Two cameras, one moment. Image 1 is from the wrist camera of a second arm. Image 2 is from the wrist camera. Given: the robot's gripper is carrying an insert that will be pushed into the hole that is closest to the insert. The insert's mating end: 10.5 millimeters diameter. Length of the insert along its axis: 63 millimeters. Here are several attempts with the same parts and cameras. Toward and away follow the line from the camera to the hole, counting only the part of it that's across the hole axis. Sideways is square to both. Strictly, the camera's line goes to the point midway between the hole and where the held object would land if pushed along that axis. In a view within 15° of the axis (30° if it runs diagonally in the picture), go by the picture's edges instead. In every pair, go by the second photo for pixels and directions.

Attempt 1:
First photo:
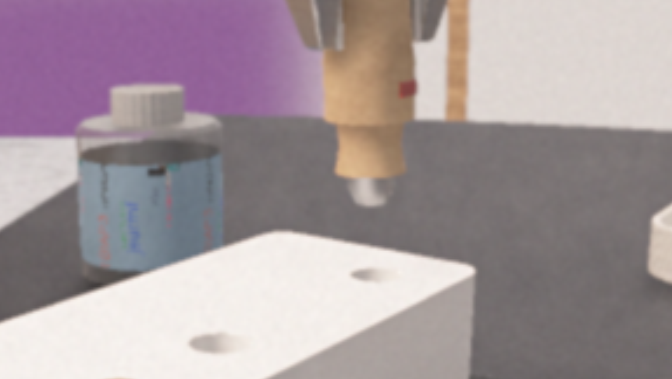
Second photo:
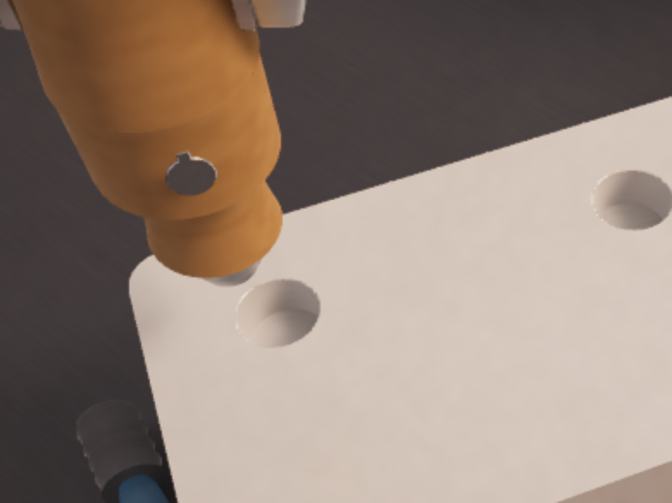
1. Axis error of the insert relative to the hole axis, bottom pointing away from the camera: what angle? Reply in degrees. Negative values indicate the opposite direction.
+1.0

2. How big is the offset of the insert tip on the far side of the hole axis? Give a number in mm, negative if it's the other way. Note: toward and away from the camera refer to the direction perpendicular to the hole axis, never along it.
-3.4

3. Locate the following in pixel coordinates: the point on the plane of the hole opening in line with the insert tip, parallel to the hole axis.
[262, 338]

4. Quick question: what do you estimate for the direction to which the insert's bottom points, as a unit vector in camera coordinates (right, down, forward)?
[0.00, 0.49, 0.87]

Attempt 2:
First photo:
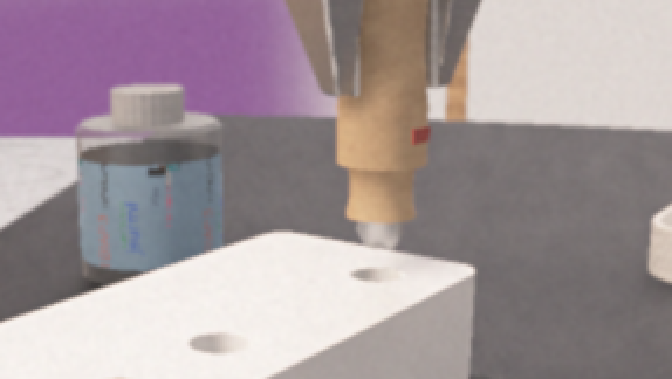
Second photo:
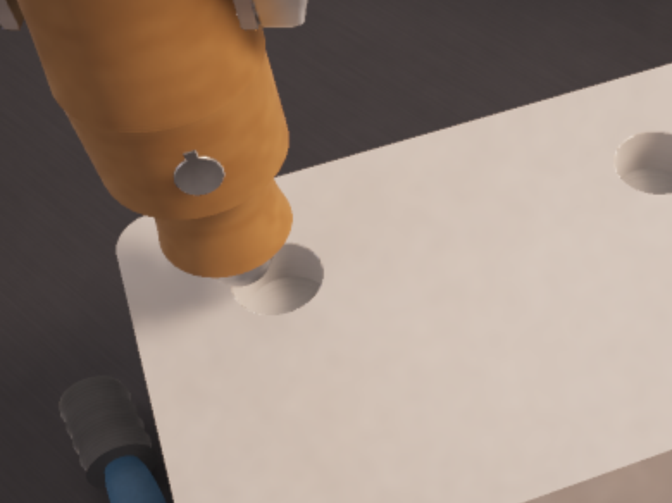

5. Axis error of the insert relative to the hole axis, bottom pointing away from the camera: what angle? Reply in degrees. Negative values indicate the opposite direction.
0.0

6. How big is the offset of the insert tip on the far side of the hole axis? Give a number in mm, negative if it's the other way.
-1.2

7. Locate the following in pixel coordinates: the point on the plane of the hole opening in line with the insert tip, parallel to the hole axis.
[253, 293]

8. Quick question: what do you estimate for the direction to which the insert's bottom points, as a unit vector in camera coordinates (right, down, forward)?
[0.03, 0.49, 0.87]
